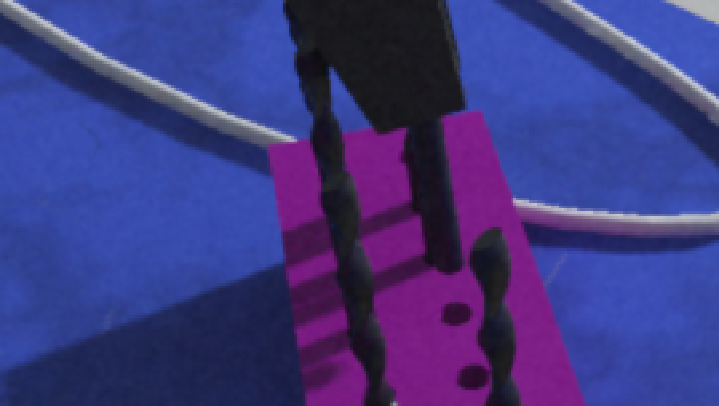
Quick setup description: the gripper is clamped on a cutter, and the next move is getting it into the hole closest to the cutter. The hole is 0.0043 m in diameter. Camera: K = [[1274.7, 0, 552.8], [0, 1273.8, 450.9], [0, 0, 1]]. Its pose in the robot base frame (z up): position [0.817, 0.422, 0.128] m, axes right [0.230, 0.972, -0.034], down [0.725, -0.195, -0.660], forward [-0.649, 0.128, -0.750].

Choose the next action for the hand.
It's lined up and straight, so push it straight in.
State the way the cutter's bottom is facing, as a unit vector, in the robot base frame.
[0.01, 0.03, -1.00]
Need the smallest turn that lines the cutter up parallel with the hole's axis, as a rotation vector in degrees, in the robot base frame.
[-2, 1, 0]
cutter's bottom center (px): [450, 267]
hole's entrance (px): [455, 314]
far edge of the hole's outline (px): [454, 302]
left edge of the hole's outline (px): [438, 316]
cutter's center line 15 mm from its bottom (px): [432, 162]
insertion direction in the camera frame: [0.03, 0.66, 0.75]
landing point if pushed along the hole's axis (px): [456, 314]
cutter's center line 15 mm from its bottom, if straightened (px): [437, 162]
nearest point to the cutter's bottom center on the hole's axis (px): [449, 266]
